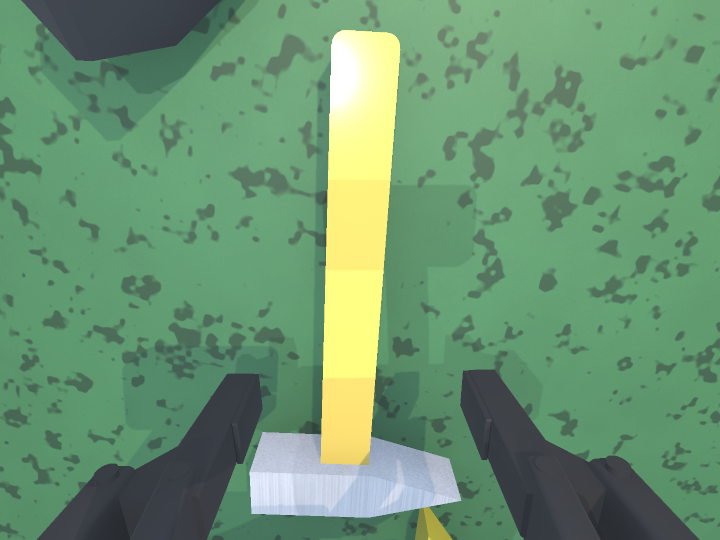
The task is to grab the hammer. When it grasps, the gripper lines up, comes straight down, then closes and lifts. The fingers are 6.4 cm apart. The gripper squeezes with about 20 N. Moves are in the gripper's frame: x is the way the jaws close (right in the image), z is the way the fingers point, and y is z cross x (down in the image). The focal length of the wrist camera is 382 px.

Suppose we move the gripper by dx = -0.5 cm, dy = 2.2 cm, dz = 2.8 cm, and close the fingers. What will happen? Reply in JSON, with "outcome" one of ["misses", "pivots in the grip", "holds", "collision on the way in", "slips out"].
{"outcome": "misses"}

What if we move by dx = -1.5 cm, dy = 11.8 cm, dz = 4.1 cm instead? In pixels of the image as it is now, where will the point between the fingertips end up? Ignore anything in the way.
[333, 536]

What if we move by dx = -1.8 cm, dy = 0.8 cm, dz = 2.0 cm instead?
[312, 375]

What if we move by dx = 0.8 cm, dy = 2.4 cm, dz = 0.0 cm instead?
[386, 450]

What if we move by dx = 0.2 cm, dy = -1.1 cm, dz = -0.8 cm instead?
[366, 374]
